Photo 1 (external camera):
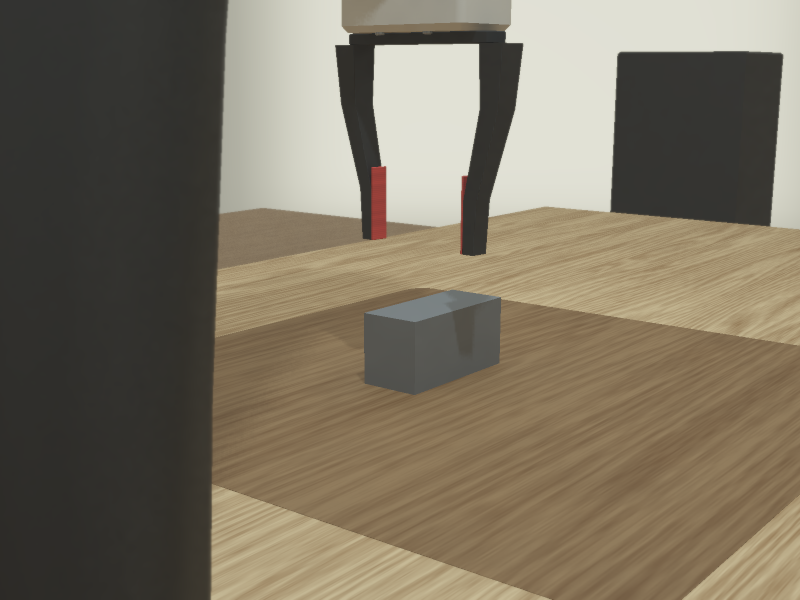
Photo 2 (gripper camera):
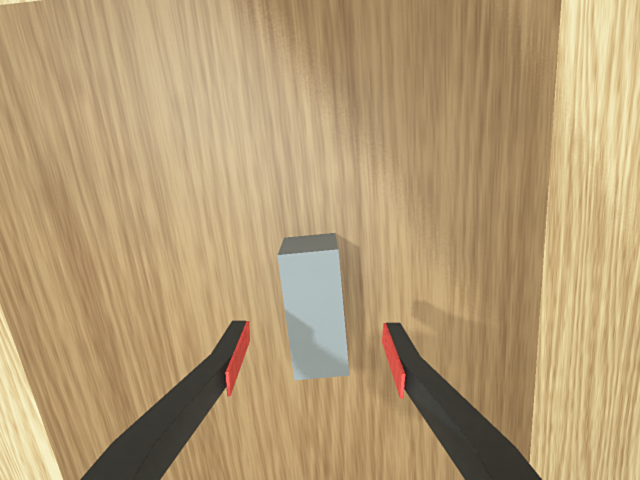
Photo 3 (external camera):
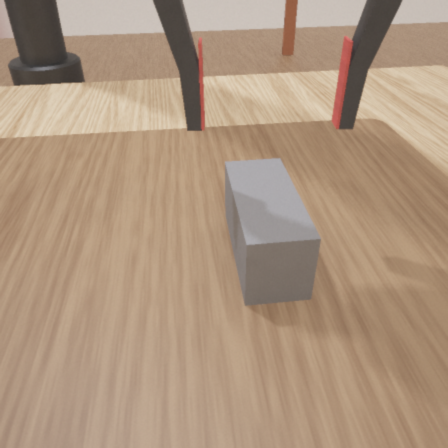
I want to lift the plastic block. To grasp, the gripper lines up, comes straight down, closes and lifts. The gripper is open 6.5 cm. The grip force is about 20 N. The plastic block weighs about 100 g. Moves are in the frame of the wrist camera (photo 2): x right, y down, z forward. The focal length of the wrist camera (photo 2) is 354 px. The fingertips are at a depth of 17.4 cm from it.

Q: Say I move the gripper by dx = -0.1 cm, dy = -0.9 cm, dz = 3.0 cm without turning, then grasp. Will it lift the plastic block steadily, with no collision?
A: No.

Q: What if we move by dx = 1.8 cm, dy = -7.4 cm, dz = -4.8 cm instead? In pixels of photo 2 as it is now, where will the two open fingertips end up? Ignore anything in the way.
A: [273, 157] and [456, 160]

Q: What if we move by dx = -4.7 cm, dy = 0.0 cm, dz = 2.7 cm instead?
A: [176, 318] and [291, 320]

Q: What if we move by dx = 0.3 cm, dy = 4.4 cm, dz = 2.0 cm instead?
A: [262, 402] and [381, 403]
